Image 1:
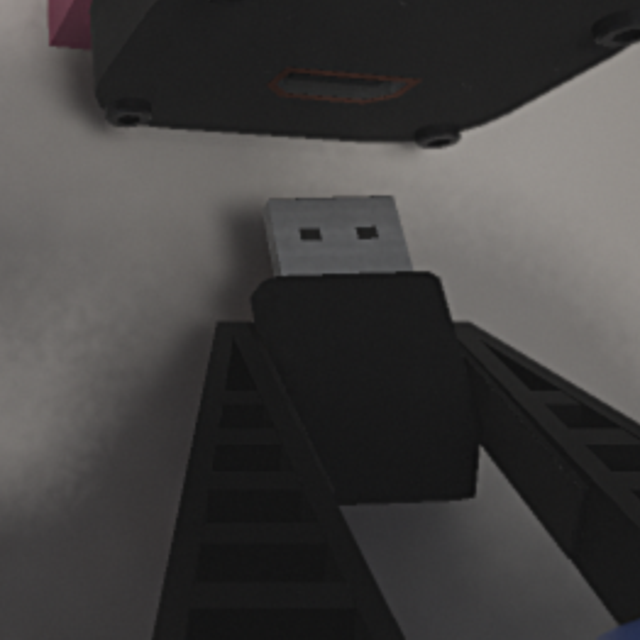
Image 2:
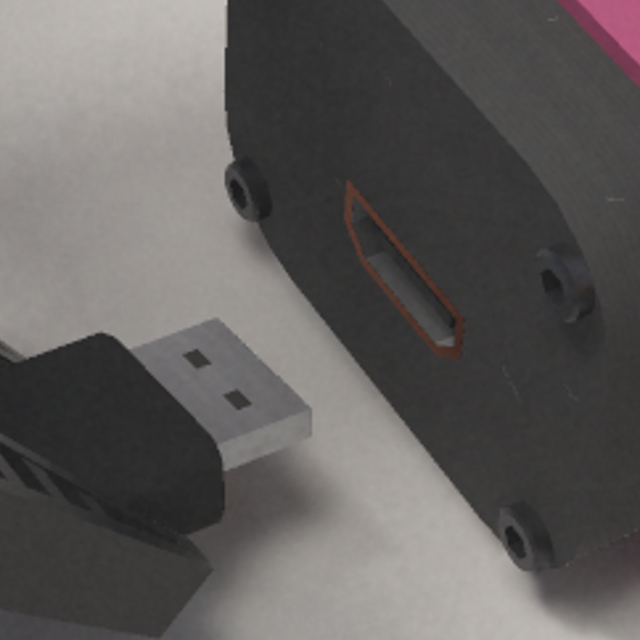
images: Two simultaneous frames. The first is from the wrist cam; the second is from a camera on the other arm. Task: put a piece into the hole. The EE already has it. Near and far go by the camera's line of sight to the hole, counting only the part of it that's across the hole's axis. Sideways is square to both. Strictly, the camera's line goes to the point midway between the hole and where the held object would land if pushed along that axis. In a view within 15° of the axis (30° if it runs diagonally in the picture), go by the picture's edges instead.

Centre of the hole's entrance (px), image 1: [338, 86]
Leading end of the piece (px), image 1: [324, 203]
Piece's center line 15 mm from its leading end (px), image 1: [354, 340]
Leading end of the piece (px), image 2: [266, 384]
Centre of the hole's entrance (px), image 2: [402, 278]
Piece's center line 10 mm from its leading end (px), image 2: [153, 427]
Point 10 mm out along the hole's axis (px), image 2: [290, 326]
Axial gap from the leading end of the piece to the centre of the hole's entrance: 12 mm
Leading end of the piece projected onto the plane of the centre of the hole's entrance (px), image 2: [394, 328]
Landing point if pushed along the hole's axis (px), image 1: [307, 108]

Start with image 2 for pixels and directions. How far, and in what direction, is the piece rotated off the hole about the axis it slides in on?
13 degrees counterclockwise

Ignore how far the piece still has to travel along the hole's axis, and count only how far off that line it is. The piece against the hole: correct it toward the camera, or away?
toward the camera

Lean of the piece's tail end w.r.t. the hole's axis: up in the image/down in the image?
Up

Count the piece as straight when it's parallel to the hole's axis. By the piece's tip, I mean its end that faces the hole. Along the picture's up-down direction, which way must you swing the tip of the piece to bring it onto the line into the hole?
Upward

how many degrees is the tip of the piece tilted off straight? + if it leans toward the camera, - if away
-3°

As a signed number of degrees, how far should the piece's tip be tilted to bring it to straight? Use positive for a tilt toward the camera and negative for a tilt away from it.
+3°

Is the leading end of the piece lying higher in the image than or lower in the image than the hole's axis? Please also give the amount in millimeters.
3 mm lower

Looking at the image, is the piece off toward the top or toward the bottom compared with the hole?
It's off toward the bottom of the image.

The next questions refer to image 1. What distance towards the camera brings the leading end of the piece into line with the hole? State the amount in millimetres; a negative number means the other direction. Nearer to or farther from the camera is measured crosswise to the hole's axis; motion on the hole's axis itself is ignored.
5

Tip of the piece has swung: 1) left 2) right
1

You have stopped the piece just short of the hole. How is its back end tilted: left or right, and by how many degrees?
Right, 2°
